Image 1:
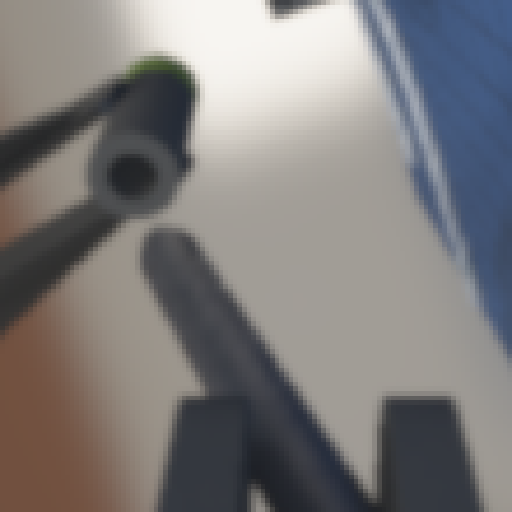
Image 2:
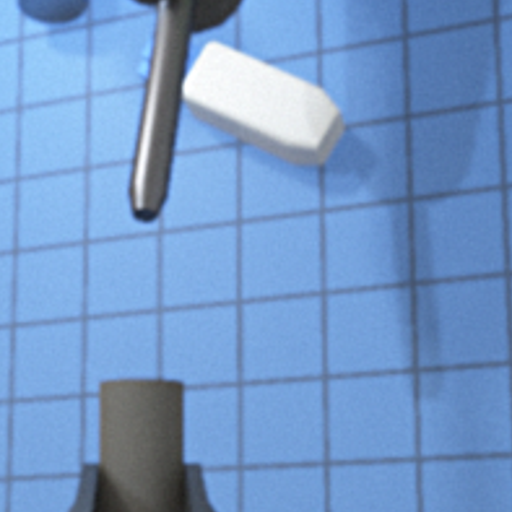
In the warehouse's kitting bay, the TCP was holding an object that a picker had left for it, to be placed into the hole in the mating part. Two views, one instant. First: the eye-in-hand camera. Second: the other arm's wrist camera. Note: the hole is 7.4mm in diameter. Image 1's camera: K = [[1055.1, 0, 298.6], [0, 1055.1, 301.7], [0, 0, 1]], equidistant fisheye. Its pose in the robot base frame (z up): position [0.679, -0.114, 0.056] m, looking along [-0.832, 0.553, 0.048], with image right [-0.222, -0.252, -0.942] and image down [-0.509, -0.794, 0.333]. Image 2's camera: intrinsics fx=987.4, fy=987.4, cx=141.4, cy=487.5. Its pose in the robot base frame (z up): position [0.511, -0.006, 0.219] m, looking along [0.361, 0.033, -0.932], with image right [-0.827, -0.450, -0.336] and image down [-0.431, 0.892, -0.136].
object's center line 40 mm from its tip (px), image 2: (174, 24)
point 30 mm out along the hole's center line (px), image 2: (141, 189)
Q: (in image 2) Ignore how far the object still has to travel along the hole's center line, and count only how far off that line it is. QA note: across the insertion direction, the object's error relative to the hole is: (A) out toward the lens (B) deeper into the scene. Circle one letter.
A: B
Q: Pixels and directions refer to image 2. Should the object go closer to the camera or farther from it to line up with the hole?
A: Closer
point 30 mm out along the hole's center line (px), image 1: (96, 291)
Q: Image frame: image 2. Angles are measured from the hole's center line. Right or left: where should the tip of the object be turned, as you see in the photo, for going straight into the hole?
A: right
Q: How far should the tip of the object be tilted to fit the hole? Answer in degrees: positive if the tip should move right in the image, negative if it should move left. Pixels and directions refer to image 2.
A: +8°
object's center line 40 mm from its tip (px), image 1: (276, 434)
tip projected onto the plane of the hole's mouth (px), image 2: (144, 388)
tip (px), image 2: (144, 215)
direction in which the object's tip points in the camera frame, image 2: [-0.13, 0.94, -0.32]
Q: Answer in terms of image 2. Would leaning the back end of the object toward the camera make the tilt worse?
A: No
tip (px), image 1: (161, 243)
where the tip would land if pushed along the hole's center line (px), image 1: (185, 140)
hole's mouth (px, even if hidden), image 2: (141, 382)
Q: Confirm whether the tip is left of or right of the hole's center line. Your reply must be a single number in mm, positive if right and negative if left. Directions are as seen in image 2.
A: 0.4
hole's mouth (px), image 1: (132, 177)
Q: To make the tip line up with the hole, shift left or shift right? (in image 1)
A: left
